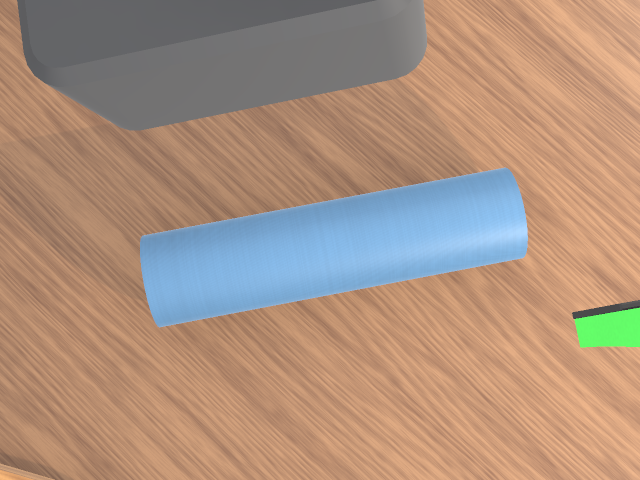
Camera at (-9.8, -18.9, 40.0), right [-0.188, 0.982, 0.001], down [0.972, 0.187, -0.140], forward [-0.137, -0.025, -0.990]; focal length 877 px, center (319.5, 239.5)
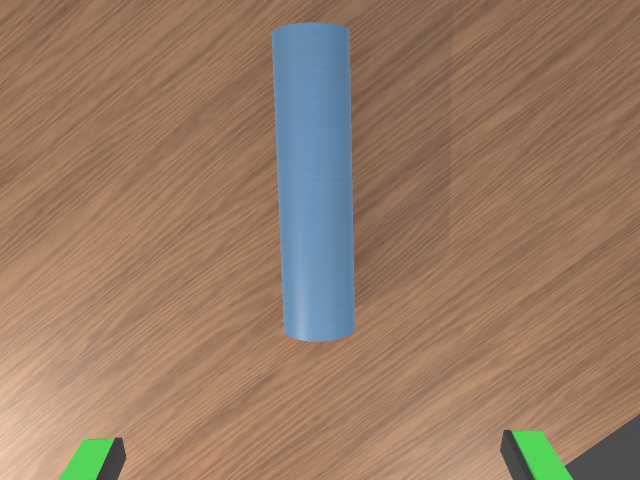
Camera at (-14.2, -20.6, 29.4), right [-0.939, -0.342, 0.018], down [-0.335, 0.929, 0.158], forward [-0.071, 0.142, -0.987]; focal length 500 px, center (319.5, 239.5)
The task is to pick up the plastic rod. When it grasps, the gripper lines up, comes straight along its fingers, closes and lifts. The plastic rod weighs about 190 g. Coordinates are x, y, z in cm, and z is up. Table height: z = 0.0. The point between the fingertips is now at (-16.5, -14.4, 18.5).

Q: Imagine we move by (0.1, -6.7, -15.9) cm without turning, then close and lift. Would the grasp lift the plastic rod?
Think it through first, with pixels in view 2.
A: Open fingertips: (269, 166) and (436, 165)
Their height above the table: 2.6 cm
Way in: clear.
The fingers overlap it by 1.6 cm from their tips.
Width at the pads: 3.8 cm
Once gripped, the pads press on it about 15° from head-on.
Weight: about 190 g
Center of mass: (315, 187)
The pads can hold that.
Answer: Yes.
